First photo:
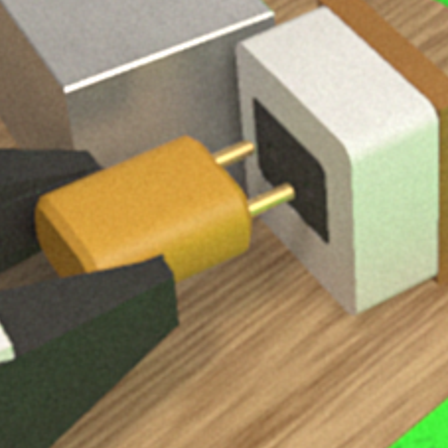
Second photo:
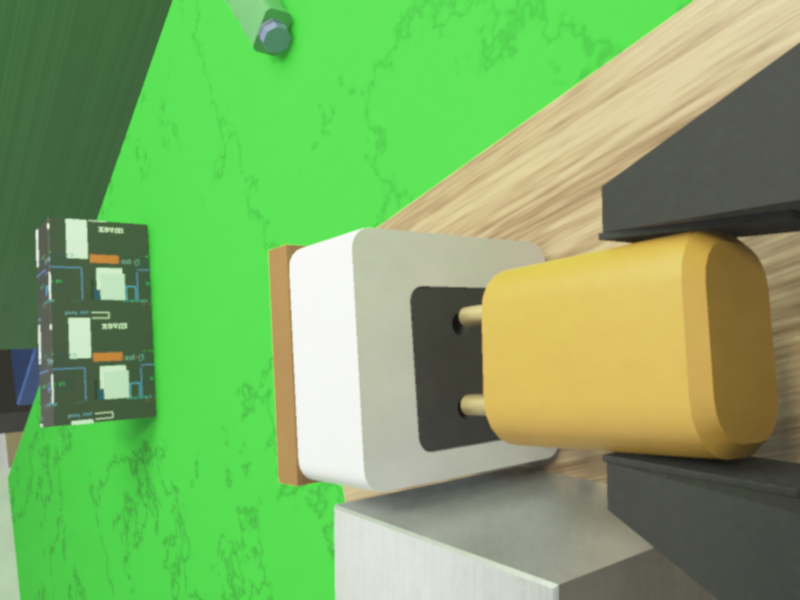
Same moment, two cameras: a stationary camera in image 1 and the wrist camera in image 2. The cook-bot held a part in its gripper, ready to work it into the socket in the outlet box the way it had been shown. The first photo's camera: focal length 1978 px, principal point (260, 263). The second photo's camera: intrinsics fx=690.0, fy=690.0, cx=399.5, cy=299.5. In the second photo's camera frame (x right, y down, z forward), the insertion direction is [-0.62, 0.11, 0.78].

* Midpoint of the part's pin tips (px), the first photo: (270, 168)
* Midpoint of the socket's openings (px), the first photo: (290, 170)
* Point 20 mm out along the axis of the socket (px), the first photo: (225, 201)
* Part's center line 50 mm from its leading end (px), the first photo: (102, 243)
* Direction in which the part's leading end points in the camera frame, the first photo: [0.85, -0.39, 0.36]
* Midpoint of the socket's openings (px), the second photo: (463, 365)
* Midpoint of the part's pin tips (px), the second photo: (465, 360)
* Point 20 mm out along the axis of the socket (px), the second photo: (530, 362)
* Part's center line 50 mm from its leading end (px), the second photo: (675, 345)
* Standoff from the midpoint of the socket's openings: 6.4 mm
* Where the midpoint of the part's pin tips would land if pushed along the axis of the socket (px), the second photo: (446, 361)
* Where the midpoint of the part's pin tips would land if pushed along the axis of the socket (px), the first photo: (291, 158)
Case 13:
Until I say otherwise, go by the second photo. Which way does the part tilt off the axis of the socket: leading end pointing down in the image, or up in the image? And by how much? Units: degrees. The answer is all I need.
0 deg
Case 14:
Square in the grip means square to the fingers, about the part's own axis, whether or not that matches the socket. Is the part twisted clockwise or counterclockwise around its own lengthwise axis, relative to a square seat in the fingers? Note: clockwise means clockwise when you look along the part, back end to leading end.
Clockwise
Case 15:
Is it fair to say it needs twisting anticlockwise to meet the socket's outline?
Yes
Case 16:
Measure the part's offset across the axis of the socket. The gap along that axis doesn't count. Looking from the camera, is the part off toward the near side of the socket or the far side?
Near side
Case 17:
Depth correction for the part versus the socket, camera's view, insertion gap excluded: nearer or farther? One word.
farther
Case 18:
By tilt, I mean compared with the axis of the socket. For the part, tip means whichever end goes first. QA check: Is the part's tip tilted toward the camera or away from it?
The tip is tilted 2° away from the camera.
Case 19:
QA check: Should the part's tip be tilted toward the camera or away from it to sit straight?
The tip should be tilted 2° toward the camera.
